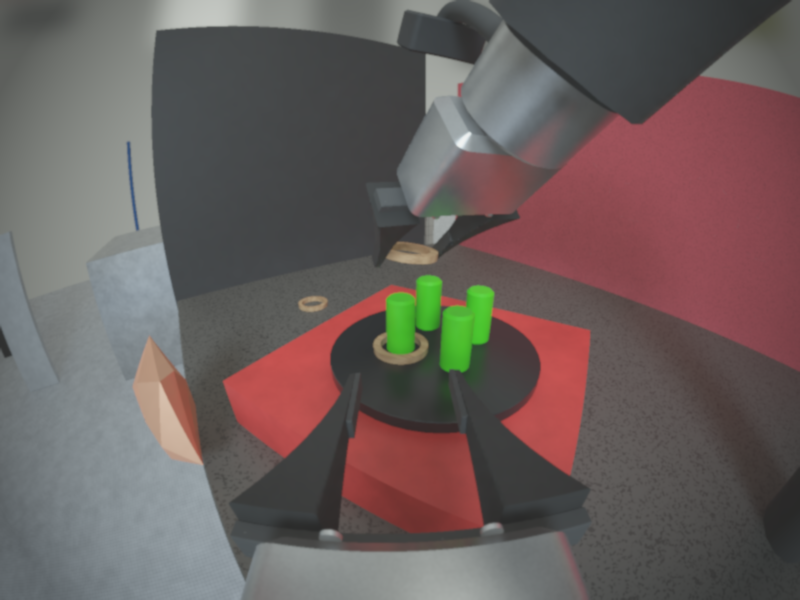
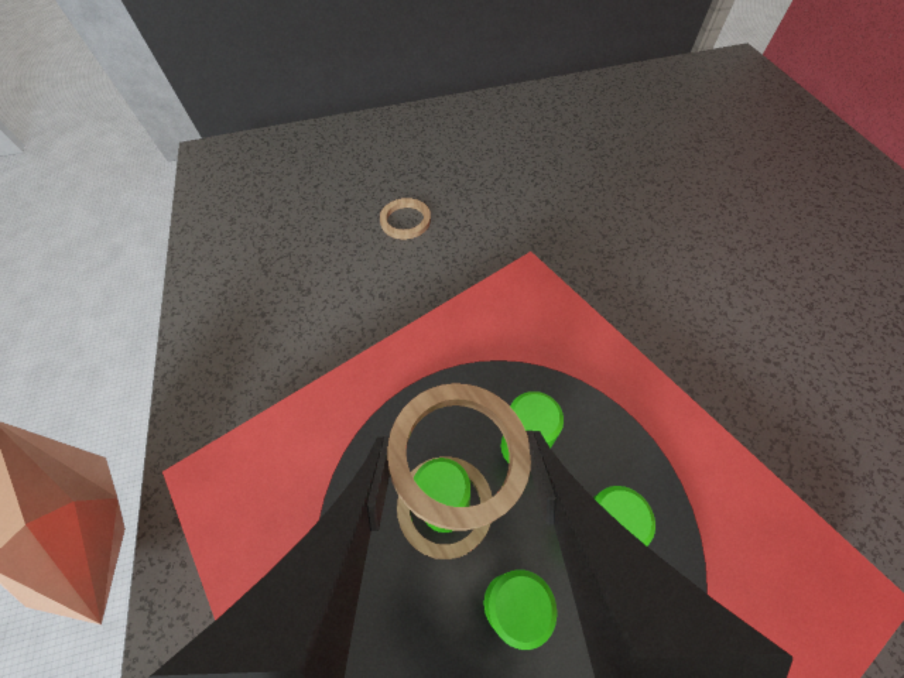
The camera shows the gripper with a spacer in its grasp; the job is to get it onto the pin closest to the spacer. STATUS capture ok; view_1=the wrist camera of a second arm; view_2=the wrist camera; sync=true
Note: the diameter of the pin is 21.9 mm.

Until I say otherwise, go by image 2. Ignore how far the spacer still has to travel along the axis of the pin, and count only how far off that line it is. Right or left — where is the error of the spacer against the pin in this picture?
Right
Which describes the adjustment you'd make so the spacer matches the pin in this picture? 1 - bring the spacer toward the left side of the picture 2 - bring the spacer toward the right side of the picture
1
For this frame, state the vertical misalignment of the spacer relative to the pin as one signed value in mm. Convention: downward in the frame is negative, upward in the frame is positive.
+3.4 mm
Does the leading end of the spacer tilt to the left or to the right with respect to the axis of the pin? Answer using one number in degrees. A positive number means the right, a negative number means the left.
-7.5
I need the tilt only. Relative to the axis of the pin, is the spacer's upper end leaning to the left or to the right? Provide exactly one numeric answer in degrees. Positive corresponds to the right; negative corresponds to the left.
7.5
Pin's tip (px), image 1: (400, 297)
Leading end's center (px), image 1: (407, 255)
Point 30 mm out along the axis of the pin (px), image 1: (400, 257)
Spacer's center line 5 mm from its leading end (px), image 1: (408, 249)
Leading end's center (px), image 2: (458, 454)
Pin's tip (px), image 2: (440, 486)
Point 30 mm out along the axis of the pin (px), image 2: (435, 465)
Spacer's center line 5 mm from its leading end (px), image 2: (460, 450)
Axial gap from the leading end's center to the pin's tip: 29.8 mm
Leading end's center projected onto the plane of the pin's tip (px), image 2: (459, 476)
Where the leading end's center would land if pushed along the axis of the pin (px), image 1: (407, 294)
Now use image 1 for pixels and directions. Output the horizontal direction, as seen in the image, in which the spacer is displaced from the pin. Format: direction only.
right
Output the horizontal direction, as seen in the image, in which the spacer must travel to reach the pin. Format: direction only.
left
